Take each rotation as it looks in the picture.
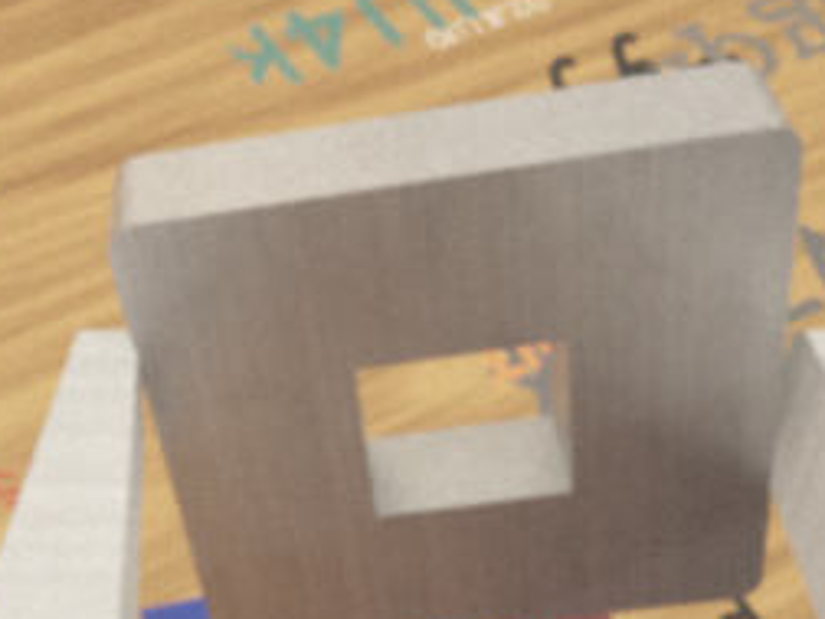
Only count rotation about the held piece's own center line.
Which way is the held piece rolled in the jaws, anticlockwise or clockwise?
anticlockwise
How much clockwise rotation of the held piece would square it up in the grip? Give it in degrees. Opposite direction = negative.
10
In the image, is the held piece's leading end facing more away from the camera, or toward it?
away
